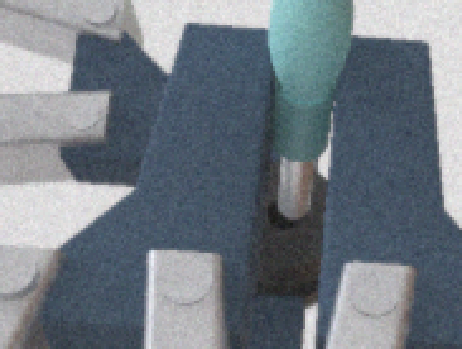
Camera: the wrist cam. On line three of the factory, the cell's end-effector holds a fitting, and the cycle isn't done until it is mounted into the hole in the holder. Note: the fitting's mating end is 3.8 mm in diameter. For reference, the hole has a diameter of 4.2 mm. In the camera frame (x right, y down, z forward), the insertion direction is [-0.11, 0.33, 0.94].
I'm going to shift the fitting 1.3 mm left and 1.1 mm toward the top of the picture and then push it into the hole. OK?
No. Swing the fitting's back end 3° left and 21° toward the bottom of the picture, pivoting on its tip. Then make that move, and guide it straight in.
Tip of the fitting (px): [293, 208]
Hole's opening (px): [284, 213]
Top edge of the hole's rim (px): [284, 196]
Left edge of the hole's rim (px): [267, 212]
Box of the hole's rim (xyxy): [267, 196, 300, 229]
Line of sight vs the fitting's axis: 35°
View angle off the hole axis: 14°
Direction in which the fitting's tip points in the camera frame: [-0.16, 0.65, 0.74]
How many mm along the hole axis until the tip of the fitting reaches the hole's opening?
Can't tell exactly from nearly end-on: roughly 2 to 18 mm. A side view would help.
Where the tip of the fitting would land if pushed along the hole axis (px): [294, 221]
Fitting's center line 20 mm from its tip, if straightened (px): [290, 161]
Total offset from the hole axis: 1.7 mm
